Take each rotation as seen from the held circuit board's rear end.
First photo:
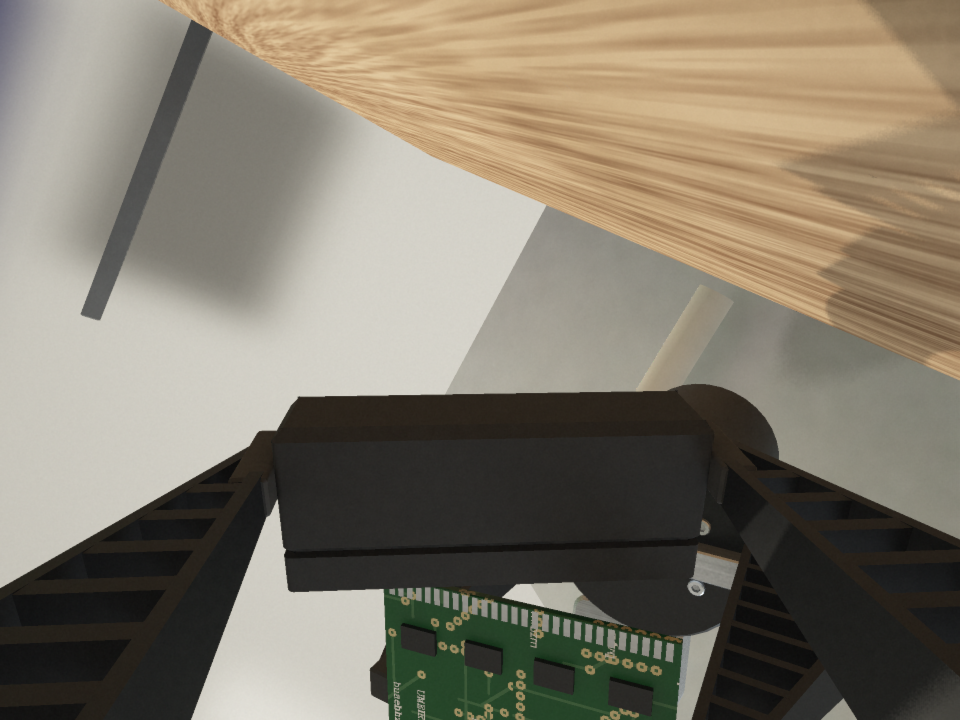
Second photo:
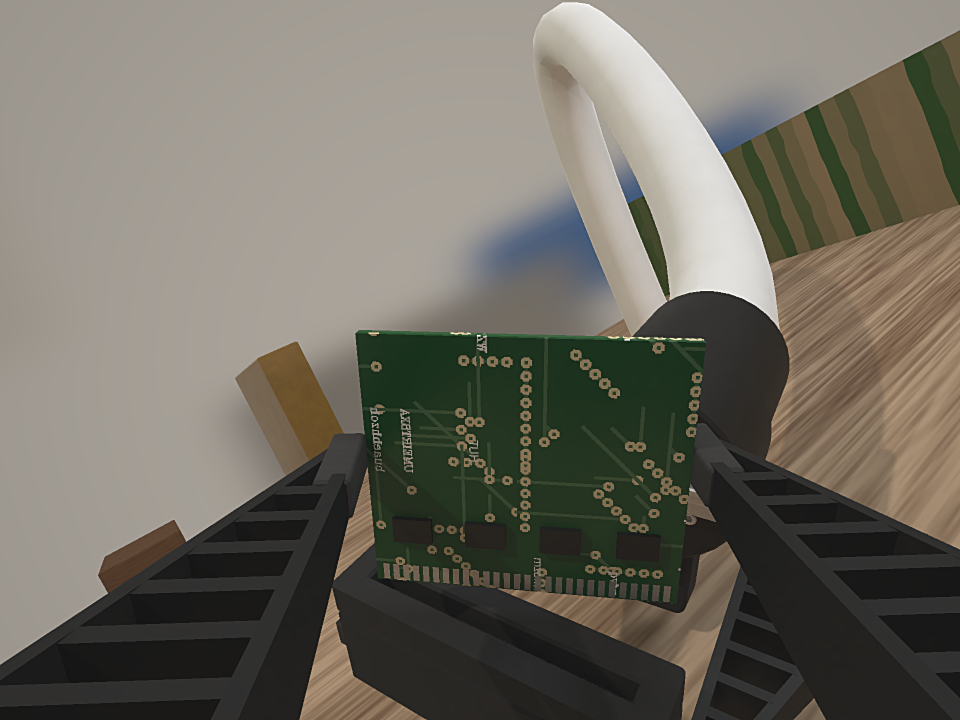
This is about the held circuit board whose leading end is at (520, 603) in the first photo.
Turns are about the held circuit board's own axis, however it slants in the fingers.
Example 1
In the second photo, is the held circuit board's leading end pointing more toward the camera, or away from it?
away
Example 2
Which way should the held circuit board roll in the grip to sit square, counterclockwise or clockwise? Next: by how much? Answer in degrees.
counterclockwise, 10°
